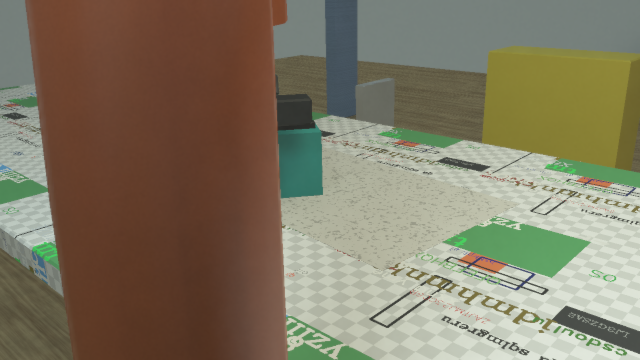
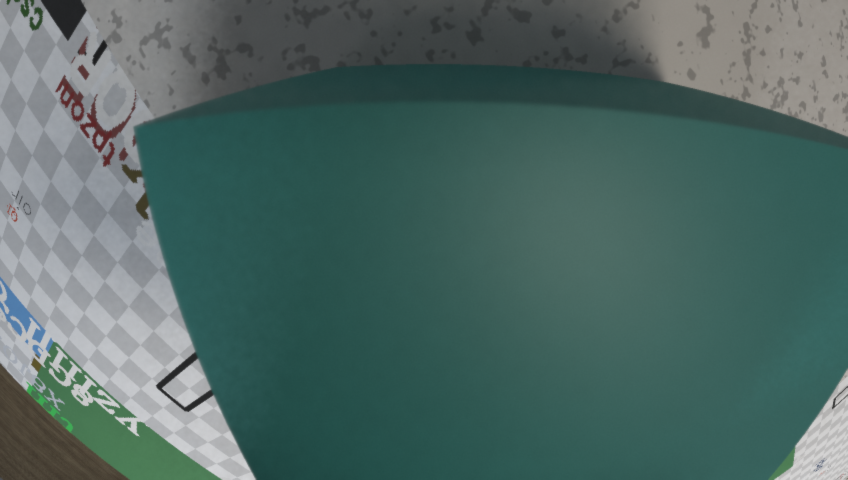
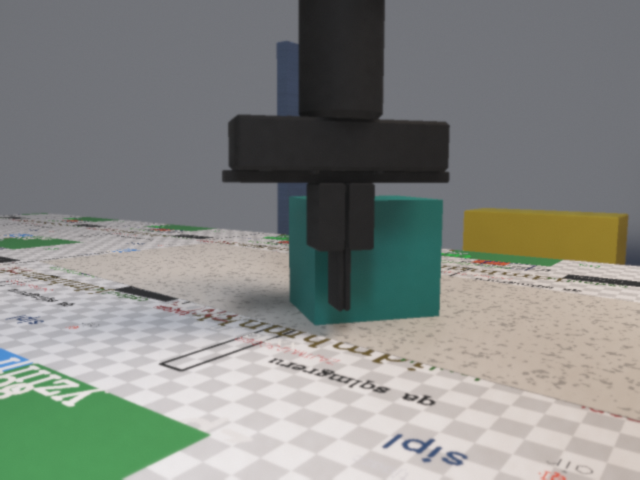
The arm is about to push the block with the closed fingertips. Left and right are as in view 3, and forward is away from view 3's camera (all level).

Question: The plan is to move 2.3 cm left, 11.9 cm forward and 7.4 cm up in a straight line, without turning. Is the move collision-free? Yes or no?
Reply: No
